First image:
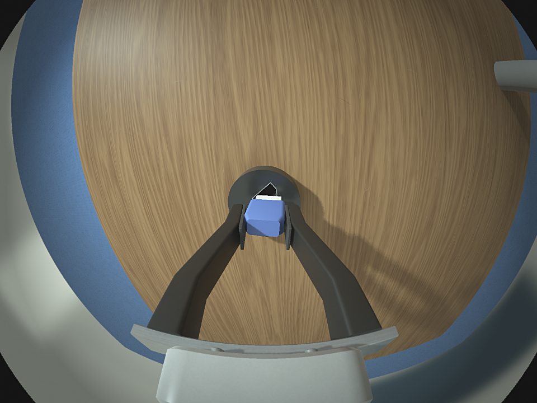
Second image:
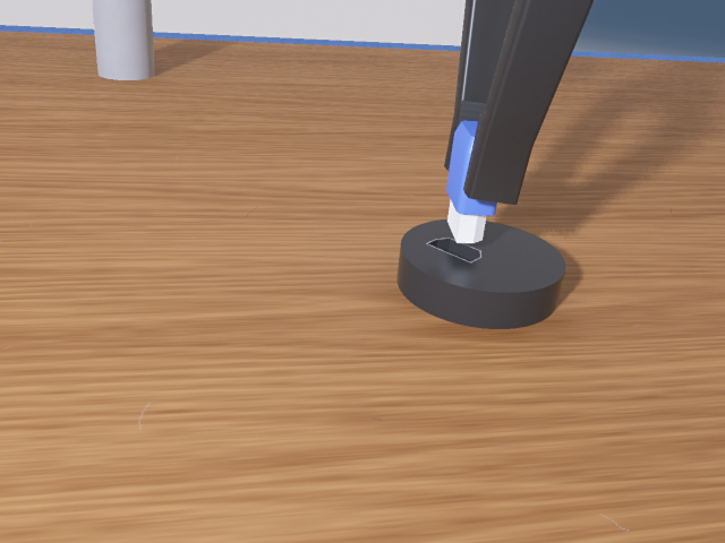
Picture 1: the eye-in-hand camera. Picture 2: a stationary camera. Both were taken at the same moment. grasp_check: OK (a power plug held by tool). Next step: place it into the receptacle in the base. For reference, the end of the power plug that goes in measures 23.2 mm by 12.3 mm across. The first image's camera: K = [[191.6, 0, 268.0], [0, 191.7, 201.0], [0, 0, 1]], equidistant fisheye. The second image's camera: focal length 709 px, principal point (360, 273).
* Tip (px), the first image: (268, 201)
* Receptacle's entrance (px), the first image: (266, 195)
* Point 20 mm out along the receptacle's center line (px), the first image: (263, 203)
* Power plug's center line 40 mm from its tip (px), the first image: (264, 222)
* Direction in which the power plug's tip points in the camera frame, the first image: [0.09, -0.40, 0.91]
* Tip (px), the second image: (465, 232)
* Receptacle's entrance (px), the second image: (456, 248)
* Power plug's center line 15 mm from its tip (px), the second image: (469, 201)
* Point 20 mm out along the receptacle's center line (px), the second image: (463, 208)
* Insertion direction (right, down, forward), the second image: [-0.08, 0.88, 0.47]
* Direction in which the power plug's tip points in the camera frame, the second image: [-0.08, 0.88, 0.47]
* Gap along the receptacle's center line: 6.6 mm
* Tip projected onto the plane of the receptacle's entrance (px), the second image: (462, 245)
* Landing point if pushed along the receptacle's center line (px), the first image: (269, 199)
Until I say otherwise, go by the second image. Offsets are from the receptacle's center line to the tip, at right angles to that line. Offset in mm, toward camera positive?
-4.4 mm
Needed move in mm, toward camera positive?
4.4 mm
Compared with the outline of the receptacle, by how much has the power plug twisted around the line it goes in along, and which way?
Clockwise, 44°.
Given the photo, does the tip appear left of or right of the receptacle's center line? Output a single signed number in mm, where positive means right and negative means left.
2.5
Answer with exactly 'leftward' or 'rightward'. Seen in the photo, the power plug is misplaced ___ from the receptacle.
rightward
